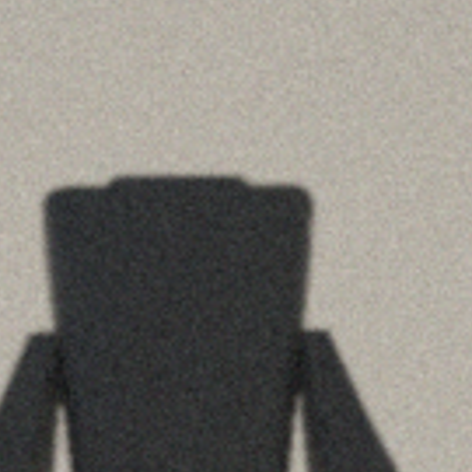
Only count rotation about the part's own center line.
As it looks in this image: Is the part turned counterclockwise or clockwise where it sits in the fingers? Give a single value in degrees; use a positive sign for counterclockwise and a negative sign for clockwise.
0
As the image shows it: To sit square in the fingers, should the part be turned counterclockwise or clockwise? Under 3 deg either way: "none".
none
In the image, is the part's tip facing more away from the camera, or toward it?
away
